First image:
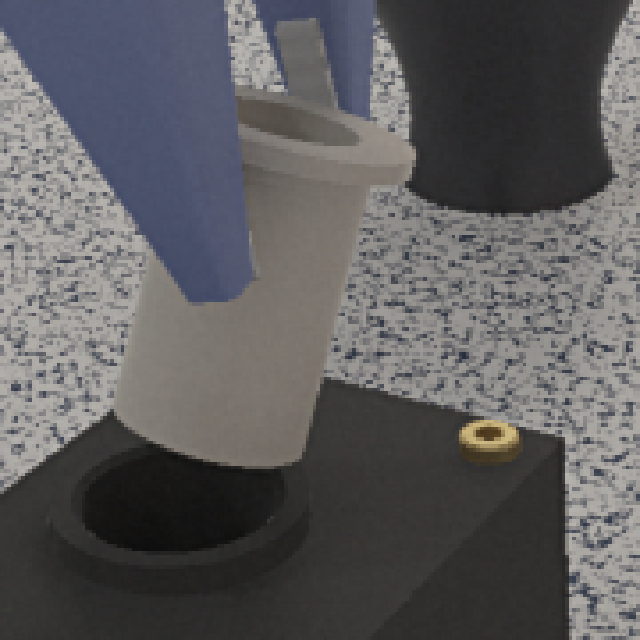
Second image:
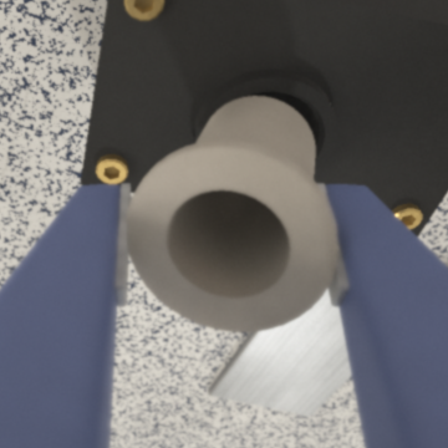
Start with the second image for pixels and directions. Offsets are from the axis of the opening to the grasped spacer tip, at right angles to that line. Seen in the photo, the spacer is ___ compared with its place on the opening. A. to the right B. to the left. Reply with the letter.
B

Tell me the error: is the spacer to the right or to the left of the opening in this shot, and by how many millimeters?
To the left, 1.8 millimeters

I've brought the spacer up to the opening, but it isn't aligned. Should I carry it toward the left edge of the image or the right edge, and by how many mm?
The right edge, 1.8 mm

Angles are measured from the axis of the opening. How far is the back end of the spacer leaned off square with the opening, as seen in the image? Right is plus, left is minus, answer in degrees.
-11°

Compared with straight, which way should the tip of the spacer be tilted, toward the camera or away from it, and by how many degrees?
Toward the camera, 17°

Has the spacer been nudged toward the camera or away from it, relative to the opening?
Toward it
